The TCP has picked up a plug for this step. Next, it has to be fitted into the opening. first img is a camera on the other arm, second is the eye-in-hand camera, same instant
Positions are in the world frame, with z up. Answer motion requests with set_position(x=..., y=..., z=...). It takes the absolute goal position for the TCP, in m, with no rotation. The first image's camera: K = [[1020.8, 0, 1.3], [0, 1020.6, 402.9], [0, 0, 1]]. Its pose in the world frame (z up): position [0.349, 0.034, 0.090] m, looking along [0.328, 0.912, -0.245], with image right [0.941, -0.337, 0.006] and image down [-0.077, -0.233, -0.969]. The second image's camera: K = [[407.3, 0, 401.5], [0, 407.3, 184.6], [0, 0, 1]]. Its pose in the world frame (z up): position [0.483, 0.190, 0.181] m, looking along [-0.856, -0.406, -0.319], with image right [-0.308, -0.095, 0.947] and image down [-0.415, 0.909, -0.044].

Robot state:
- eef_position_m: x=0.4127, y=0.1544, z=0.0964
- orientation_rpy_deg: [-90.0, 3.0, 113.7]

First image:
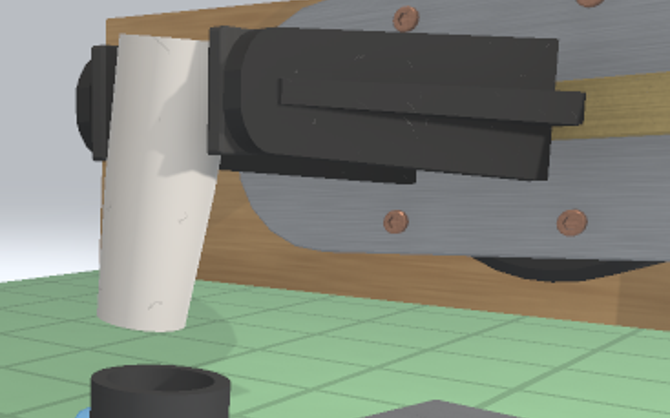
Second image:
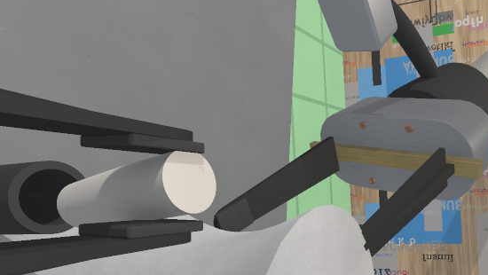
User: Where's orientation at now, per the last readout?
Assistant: [-90.0, 3.0, 113.7]

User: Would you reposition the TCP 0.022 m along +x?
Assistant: set_position(x=0.4347, y=0.1544, z=0.0964)

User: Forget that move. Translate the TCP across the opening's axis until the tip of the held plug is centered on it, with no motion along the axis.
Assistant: set_position(x=0.4154, y=0.1530, z=0.0964)
